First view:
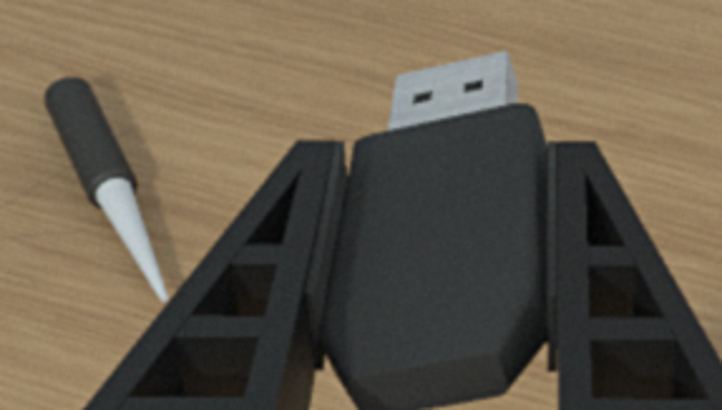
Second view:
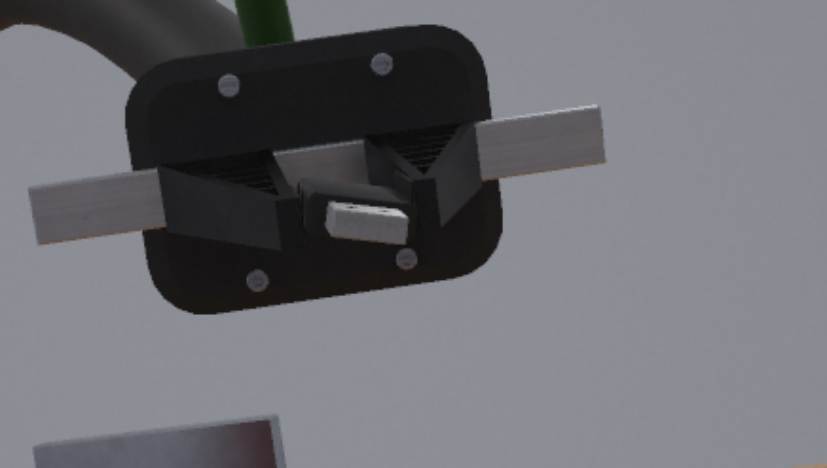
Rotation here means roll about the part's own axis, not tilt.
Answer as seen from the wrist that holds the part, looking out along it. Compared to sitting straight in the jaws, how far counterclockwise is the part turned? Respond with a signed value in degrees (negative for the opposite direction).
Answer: 14.7

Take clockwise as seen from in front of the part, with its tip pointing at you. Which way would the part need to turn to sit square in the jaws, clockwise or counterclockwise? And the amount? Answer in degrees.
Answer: Counterclockwise, 14.7 deg

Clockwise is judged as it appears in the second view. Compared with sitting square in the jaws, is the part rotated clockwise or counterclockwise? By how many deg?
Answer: Clockwise, 14.7 deg

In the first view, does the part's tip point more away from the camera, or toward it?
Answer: Away
